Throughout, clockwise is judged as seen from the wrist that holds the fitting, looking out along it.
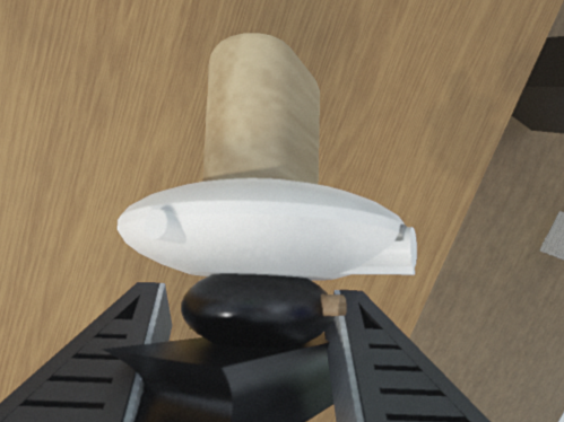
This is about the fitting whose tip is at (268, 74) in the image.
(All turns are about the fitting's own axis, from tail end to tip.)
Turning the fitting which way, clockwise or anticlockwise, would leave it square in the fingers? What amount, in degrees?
clockwise, 31.0°
